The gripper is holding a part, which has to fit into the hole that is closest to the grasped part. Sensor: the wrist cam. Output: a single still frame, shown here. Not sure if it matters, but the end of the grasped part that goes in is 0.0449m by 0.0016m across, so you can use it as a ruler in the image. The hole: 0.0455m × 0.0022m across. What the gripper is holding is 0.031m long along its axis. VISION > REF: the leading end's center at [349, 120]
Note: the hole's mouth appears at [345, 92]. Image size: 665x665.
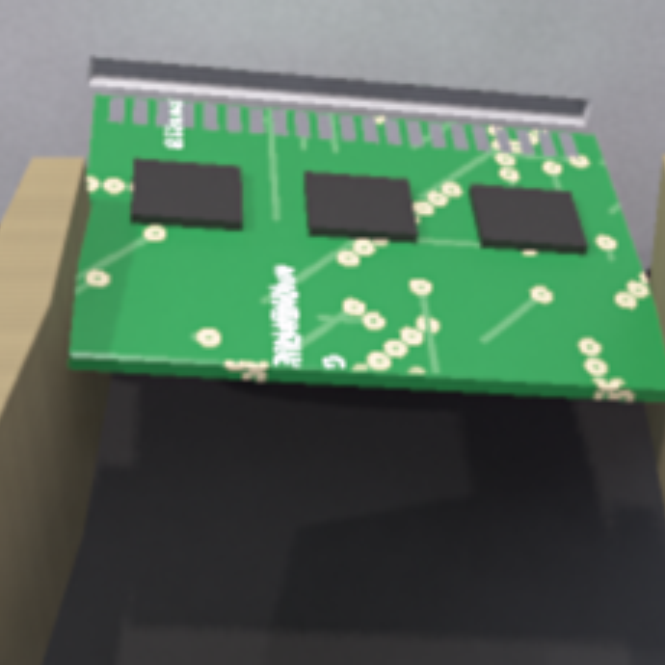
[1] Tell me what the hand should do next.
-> It's lined up and straight, so guide it straight in.
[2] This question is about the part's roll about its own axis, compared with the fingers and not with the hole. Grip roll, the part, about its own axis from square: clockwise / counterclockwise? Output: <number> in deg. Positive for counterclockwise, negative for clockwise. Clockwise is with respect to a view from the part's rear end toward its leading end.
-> -10
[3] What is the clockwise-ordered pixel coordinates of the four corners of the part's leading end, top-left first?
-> [98, 93], [590, 133], [587, 147], [97, 108]
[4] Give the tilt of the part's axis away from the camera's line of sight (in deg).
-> 37
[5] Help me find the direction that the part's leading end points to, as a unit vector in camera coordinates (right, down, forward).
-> [-0.09, -0.48, 0.87]
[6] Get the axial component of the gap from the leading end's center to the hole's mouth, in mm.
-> 4.3
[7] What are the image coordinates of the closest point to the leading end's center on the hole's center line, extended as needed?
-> [348, 120]
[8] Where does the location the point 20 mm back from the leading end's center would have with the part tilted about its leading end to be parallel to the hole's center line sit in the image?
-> [369, 273]
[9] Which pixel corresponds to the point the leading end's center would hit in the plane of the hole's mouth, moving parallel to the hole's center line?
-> [345, 93]
